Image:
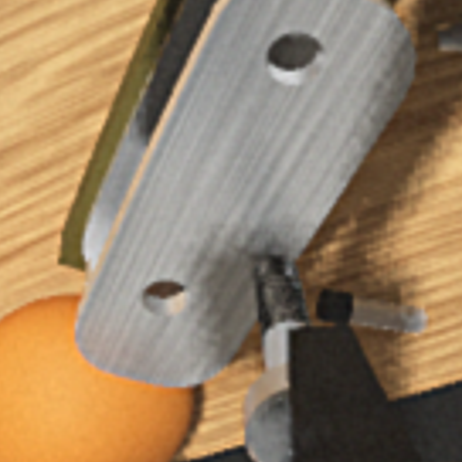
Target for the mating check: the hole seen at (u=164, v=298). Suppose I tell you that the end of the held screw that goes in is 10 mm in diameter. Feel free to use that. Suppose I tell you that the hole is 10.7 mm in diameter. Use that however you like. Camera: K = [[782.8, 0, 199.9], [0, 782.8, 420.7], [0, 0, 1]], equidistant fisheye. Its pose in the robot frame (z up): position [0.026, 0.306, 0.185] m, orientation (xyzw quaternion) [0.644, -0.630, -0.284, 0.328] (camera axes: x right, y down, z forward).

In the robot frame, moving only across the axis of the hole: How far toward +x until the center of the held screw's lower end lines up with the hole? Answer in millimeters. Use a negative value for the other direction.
-10

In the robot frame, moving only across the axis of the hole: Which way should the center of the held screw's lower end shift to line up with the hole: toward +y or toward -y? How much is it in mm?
+y, 23 mm

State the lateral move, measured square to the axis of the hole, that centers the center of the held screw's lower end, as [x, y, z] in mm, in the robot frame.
[-9.9, 23.3, 0.0]

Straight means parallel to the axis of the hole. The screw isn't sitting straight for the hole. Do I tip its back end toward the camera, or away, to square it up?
Away

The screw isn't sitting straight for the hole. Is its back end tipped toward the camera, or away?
Toward

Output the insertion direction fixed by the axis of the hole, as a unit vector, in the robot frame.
[0.00, 0.00, -1.00]

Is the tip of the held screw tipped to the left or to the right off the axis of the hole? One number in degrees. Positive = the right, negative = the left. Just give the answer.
1

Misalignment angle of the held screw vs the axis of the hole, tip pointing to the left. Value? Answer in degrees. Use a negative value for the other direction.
-1

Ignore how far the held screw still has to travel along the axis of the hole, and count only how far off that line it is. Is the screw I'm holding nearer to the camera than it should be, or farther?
It's nearer than it should be.

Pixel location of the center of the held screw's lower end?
[275, 273]

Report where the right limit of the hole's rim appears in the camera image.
[188, 295]

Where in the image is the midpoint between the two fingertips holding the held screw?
[315, 407]

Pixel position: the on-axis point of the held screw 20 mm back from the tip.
[284, 321]

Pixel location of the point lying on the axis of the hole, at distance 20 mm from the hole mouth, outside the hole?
[166, 364]

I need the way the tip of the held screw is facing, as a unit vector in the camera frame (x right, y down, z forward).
[-0.01, -0.62, 0.79]

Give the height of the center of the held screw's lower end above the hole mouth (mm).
3 mm

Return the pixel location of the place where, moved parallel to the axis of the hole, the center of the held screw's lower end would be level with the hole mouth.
[273, 264]

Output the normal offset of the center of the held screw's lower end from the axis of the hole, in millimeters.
25 mm
